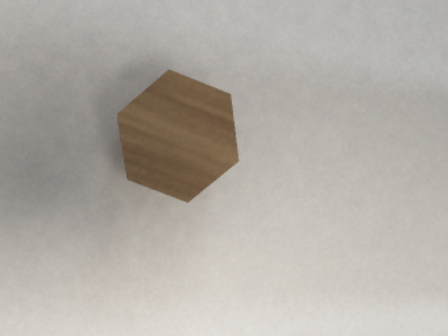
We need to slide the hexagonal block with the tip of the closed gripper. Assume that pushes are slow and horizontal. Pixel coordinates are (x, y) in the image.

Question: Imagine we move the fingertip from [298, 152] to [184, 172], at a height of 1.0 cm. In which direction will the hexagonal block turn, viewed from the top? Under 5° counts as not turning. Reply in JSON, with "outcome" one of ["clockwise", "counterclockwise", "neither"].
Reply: {"outcome": "clockwise"}

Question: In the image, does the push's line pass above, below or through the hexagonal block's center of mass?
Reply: Below it

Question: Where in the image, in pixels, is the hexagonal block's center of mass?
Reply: [172, 141]

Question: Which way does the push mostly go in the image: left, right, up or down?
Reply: left
